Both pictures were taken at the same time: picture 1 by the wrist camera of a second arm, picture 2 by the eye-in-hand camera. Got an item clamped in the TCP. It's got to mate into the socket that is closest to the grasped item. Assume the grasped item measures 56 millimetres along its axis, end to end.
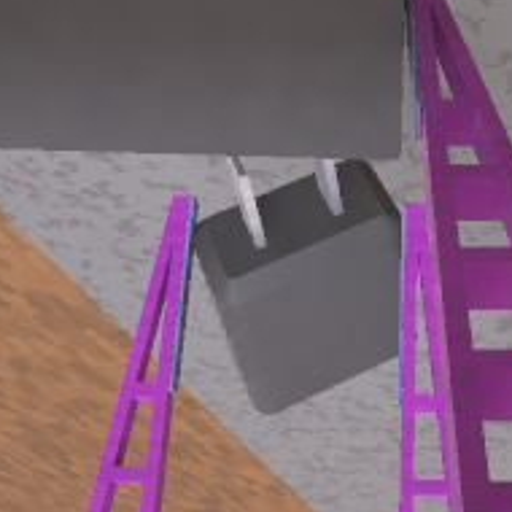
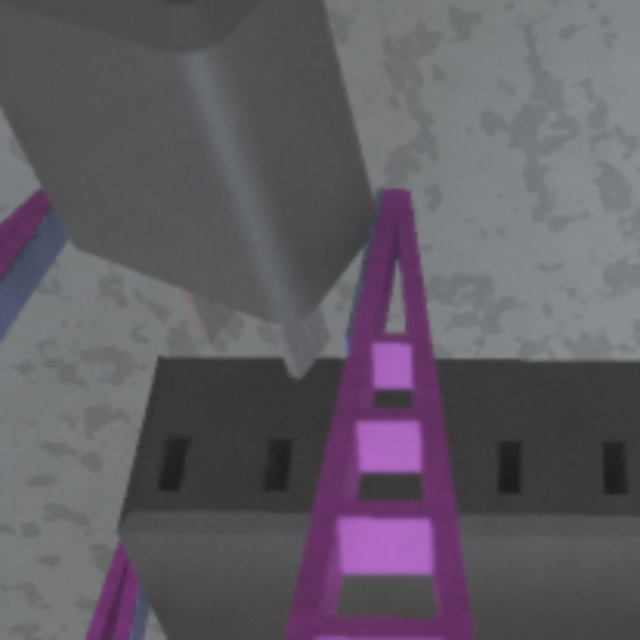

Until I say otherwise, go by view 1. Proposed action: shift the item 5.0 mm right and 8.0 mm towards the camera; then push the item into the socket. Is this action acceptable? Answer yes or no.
No. Tilt the item's back end 5 degrees left, pivoting on its tip. Roll it 27 degrees counterclockwise, as seen from its back end. Then make that move, and guide it straight in.
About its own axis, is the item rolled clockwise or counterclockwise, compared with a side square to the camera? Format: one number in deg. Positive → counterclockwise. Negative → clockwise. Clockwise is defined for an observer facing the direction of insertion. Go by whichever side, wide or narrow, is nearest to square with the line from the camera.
-11
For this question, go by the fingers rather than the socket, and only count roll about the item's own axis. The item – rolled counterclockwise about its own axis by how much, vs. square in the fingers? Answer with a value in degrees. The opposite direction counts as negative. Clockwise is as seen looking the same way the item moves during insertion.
-27
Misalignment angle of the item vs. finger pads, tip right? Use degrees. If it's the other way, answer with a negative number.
-5
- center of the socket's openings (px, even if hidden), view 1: (310, 115)
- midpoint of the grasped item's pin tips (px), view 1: (276, 146)
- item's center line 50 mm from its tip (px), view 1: (320, 331)
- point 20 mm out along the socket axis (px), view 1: (316, 209)
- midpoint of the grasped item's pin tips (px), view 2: (266, 340)
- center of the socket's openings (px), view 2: (225, 462)
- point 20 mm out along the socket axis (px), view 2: (194, 363)
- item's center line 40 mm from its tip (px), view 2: (164, 75)
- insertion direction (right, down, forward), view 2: [0.00, 0.65, 0.76]
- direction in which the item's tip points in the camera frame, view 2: [0.09, 0.66, 0.75]
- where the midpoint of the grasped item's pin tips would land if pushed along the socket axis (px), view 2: (283, 413)
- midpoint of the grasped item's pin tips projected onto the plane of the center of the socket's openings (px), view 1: (269, 74)
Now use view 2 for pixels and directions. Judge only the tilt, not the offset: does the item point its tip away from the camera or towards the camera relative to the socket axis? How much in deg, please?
towards, 2 degrees
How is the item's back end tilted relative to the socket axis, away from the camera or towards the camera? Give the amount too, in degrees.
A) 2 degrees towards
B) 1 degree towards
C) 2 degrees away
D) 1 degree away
C
